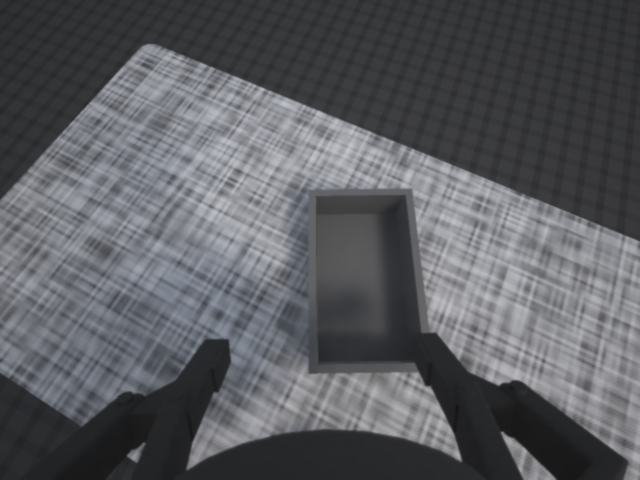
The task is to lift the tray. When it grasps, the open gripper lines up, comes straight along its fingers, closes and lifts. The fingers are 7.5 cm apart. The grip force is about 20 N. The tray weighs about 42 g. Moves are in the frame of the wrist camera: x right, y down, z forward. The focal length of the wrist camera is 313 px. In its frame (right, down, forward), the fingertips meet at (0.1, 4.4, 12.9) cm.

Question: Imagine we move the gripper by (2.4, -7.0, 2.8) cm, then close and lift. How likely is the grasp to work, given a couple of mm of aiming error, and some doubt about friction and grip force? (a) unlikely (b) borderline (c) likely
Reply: a

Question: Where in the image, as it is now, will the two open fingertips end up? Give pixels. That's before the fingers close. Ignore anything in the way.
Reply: (294, 190) and (444, 187)

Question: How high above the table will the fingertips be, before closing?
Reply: 4.6 cm
